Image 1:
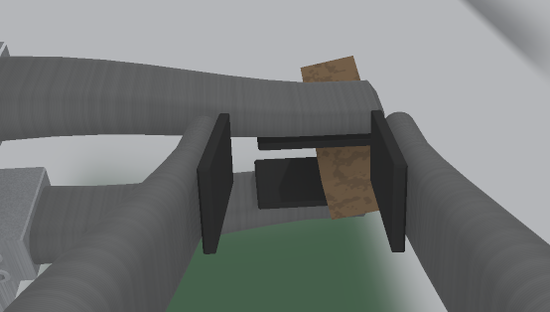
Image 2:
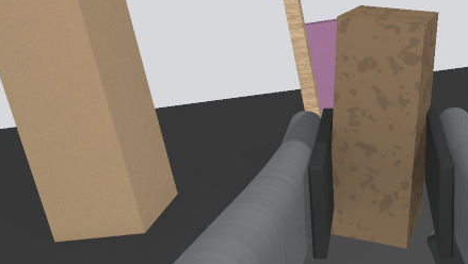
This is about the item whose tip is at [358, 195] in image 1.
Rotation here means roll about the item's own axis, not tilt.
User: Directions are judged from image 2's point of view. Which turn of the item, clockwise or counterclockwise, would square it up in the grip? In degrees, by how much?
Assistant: Counterclockwise, 14°
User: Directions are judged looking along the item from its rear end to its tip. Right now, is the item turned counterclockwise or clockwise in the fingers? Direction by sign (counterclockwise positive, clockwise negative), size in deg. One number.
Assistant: -14
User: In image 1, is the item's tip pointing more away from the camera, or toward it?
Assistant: Toward
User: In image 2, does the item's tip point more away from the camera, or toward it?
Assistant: Away
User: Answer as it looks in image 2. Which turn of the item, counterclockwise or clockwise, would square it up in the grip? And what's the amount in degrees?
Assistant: Counterclockwise, 14°
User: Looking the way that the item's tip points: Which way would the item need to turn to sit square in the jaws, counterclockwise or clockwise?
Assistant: Counterclockwise
